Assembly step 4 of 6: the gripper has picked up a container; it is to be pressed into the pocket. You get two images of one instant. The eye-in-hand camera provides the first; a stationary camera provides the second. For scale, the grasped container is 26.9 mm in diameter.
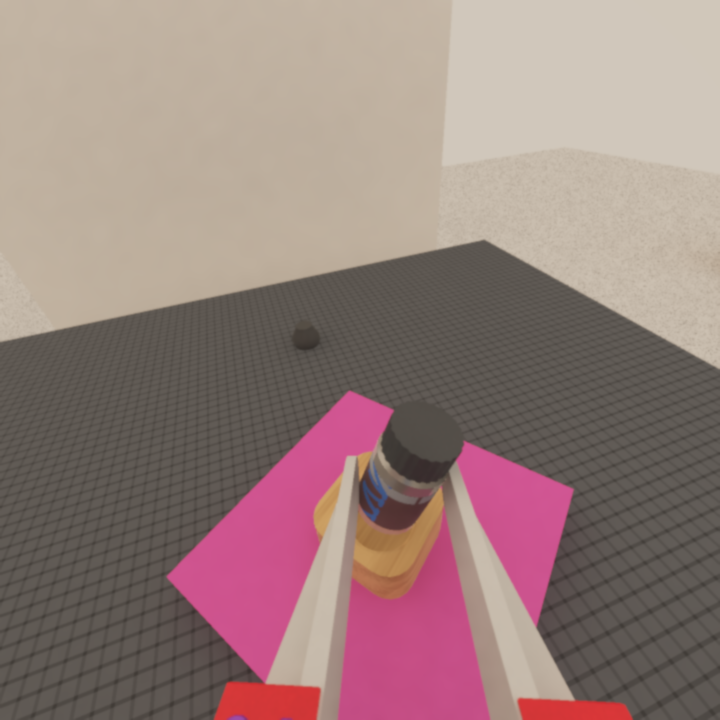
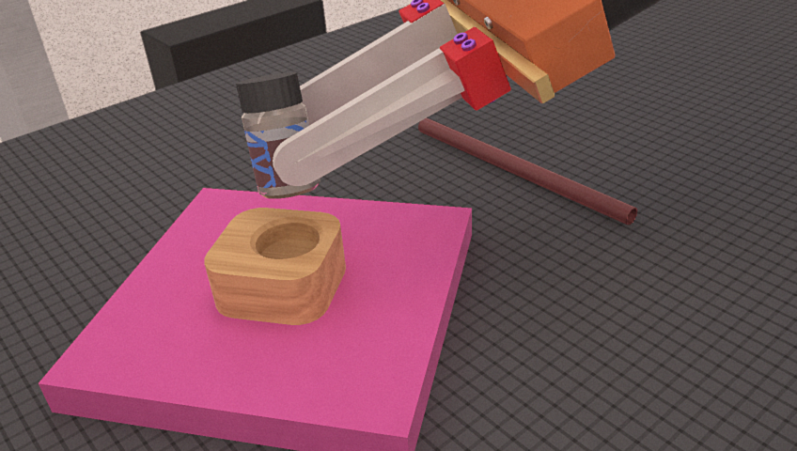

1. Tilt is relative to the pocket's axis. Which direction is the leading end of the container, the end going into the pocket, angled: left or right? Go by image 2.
right
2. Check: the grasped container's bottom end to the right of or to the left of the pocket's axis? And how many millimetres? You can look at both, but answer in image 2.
right, 5.0 mm
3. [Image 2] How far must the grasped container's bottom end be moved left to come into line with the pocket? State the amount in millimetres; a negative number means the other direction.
5.0
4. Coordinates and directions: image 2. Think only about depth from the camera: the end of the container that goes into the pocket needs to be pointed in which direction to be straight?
Away from the camera
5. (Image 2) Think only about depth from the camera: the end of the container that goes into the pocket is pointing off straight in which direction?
Toward the camera
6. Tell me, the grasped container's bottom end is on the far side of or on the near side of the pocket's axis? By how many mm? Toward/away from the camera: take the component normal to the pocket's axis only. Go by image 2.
far side, 3.3 mm
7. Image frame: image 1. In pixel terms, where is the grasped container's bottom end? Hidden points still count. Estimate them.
(385, 503)
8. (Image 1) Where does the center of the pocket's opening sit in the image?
(380, 517)
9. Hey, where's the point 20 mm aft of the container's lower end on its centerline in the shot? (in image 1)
(400, 477)
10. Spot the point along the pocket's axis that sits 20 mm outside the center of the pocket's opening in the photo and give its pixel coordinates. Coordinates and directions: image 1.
(379, 493)
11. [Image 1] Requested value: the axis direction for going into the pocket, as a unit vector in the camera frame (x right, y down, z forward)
[0.07, 0.78, 0.62]
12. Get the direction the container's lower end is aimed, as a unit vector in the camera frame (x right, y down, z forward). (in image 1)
[-0.23, 0.75, 0.61]
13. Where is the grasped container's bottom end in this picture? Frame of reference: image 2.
(290, 190)
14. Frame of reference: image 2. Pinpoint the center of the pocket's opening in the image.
(286, 237)
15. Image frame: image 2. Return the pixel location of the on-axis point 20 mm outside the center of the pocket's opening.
(280, 199)
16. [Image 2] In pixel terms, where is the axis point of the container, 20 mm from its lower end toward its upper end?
(280, 145)
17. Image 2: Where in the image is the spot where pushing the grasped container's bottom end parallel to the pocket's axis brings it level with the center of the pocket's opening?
(297, 231)
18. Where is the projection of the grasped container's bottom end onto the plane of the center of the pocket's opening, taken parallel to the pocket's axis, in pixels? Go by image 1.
(387, 529)
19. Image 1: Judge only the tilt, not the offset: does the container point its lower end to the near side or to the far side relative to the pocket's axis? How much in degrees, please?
far side, 1°
